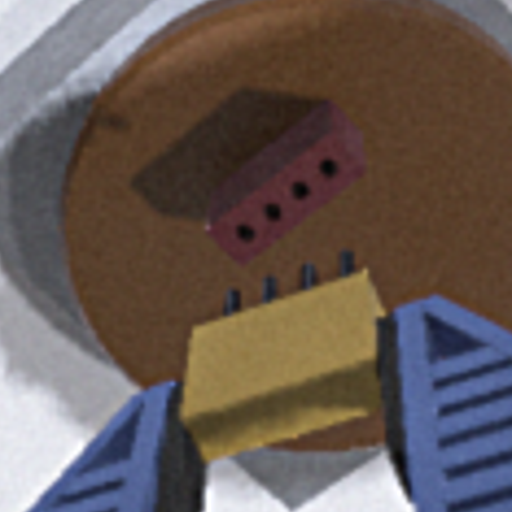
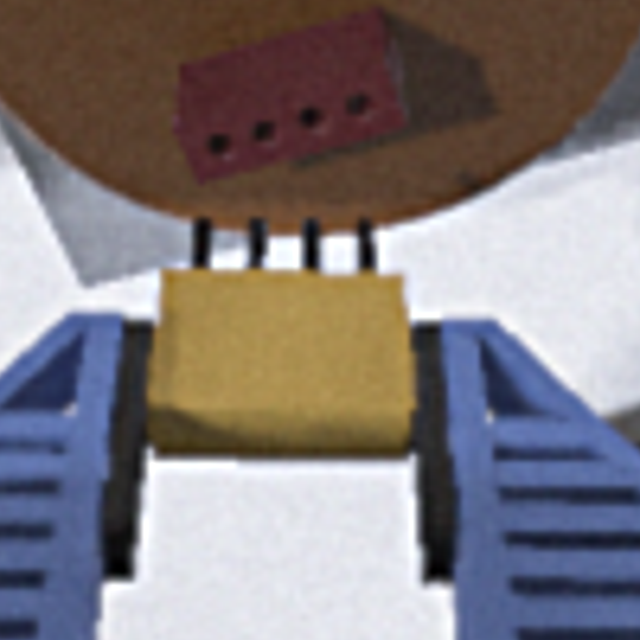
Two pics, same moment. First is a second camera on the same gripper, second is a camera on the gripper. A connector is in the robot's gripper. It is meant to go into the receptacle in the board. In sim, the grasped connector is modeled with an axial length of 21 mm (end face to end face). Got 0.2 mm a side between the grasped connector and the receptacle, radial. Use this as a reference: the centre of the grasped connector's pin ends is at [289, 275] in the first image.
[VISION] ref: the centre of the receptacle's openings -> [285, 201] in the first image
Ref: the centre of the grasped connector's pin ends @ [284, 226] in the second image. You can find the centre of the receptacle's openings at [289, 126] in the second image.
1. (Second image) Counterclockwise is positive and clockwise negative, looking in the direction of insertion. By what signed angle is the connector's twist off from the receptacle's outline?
-20°

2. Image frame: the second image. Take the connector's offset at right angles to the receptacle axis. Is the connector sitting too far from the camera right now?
No

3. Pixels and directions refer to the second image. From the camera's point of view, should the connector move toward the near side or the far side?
Toward the far side.

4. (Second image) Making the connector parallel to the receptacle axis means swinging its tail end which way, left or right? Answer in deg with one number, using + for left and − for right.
0
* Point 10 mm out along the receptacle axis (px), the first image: [283, 252]
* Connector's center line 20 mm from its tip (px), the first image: [287, 408]
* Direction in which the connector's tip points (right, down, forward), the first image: [0.00, -0.52, 0.85]
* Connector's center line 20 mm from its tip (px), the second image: [280, 429]
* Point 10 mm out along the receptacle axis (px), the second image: [288, 207]
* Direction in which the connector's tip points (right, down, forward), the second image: [0.01, -0.62, 0.79]
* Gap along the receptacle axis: 13 mm
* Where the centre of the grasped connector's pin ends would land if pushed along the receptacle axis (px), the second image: [285, 117]
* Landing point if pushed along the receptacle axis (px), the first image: [290, 207]

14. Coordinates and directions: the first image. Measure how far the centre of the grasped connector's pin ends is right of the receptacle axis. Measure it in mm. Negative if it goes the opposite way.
1
